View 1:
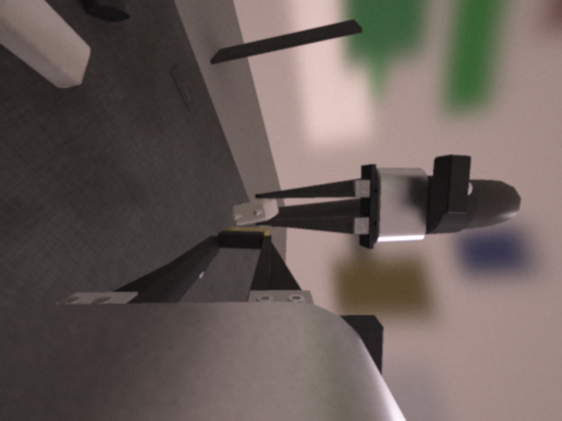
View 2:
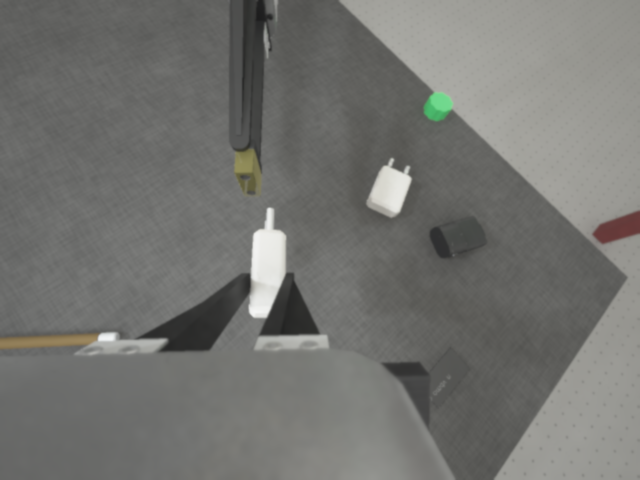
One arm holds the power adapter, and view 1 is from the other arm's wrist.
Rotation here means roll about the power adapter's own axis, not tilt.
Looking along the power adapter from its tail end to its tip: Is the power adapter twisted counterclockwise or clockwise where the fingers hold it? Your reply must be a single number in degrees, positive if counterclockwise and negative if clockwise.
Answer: -12
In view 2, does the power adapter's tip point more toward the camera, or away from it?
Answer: away
